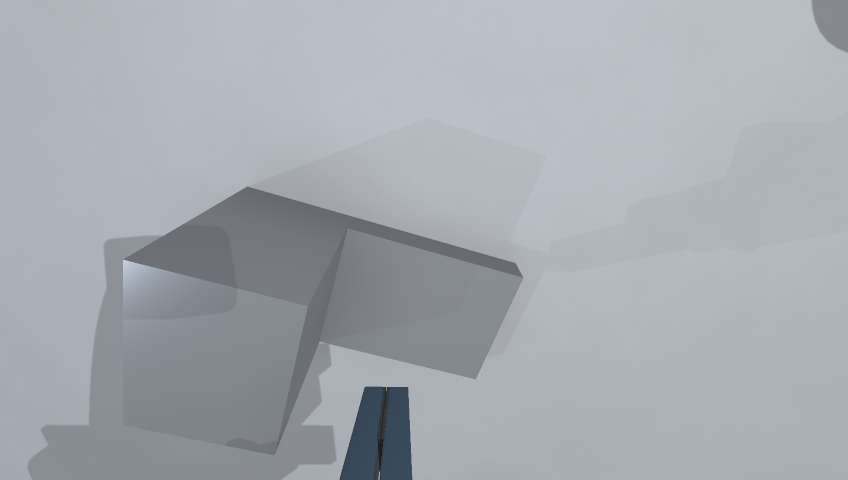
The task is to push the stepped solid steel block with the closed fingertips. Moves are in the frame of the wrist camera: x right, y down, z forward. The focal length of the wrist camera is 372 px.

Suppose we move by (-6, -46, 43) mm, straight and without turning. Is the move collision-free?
No

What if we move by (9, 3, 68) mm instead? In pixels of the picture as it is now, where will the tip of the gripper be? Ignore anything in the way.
(418, 348)

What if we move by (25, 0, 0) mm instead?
(468, 403)

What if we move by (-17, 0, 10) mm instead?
(339, 390)

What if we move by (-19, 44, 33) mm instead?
(346, 478)

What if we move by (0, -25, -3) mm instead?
(386, 325)

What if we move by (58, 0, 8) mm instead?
(564, 392)

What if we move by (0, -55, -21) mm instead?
(378, 223)
